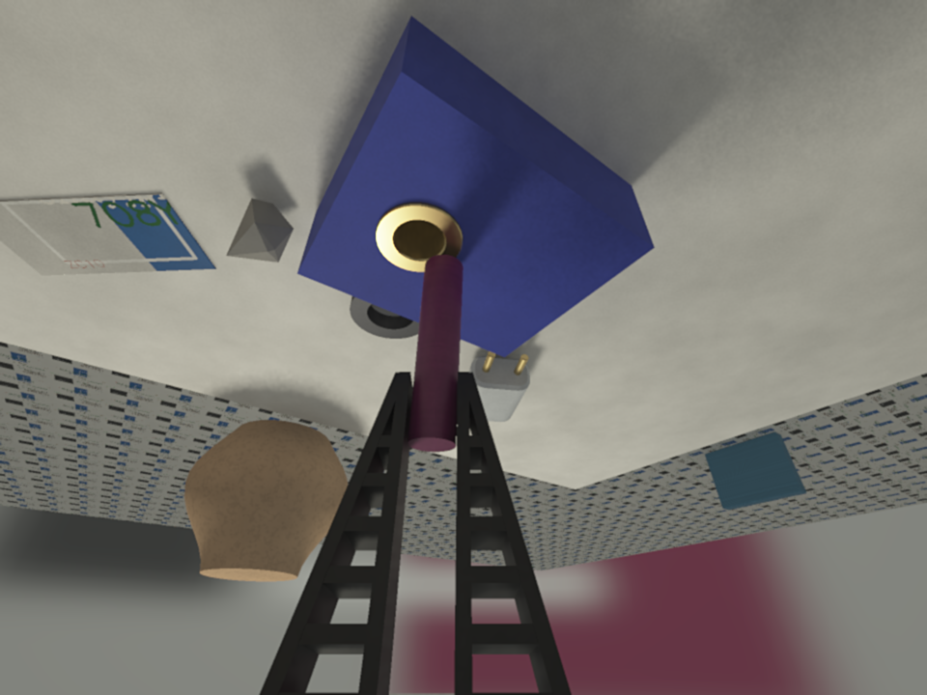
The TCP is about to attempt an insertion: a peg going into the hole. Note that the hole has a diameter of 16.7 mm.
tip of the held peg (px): [444, 267]
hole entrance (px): [419, 241]
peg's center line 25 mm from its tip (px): [439, 329]
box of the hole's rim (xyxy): [393, 220, 444, 260]
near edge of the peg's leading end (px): [445, 254]
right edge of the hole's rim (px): [444, 243]
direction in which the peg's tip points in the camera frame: [0.03, -0.87, 0.49]
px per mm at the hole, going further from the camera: 2.4
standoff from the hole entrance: 2.3 mm
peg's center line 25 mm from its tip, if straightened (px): [442, 325]
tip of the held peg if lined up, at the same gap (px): [418, 246]
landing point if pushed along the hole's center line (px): [444, 262]
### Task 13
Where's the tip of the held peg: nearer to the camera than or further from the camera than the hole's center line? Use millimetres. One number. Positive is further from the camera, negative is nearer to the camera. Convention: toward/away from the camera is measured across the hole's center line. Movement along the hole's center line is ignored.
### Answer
8.7
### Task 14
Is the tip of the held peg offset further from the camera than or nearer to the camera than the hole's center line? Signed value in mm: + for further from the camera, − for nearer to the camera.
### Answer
8.7
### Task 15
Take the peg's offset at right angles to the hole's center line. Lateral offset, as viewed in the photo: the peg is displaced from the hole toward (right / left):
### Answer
Right
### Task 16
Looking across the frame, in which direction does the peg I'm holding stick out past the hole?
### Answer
To the right.
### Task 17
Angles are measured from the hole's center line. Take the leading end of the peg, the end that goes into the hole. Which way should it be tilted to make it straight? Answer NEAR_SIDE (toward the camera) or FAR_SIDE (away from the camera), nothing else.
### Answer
FAR_SIDE
